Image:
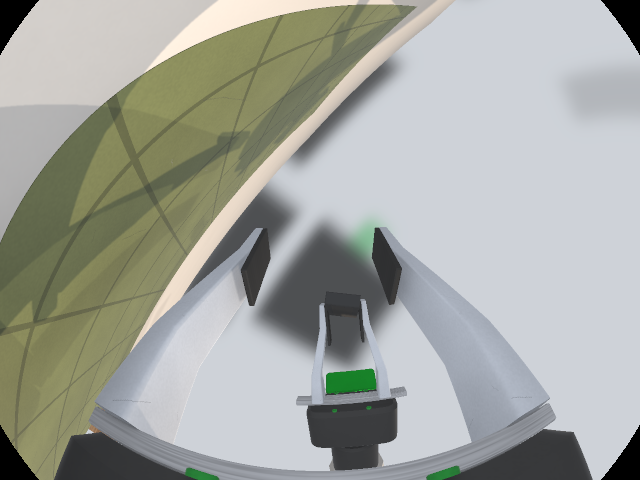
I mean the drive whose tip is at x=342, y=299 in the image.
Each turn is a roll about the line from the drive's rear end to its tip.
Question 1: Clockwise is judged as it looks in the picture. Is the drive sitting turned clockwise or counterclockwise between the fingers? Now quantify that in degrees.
clockwise, 12 degrees
